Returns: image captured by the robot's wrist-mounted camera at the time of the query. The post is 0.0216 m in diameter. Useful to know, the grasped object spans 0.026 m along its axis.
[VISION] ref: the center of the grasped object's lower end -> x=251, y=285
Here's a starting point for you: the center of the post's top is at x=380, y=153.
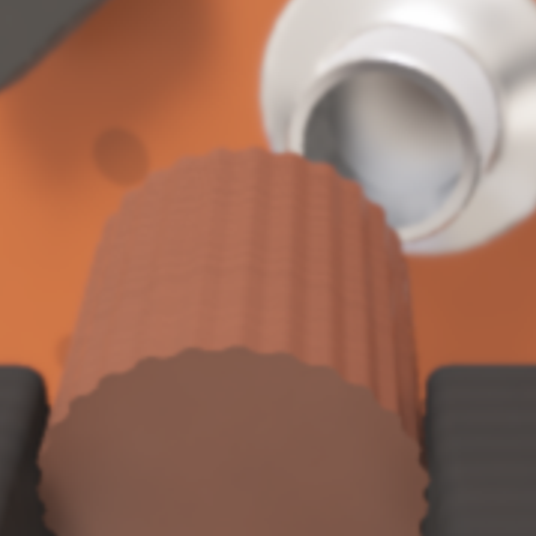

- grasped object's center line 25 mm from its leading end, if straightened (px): x=134, y=438
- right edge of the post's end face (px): x=476, y=162
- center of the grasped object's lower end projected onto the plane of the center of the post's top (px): x=347, y=160
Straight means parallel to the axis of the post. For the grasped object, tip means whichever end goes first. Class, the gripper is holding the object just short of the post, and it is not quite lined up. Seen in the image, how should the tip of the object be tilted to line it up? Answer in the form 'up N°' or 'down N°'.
down 9.1°
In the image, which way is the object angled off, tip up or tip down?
Tip up
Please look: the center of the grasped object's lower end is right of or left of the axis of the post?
left
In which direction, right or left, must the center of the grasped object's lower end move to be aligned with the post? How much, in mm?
right, 3.7 mm
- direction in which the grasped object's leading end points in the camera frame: [0.00, -0.59, 0.81]
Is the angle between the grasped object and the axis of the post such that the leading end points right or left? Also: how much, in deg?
left, 15.6 degrees
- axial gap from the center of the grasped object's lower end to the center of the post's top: 32.1 mm
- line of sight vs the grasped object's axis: 35.1 degrees
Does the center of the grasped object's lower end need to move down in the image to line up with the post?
no
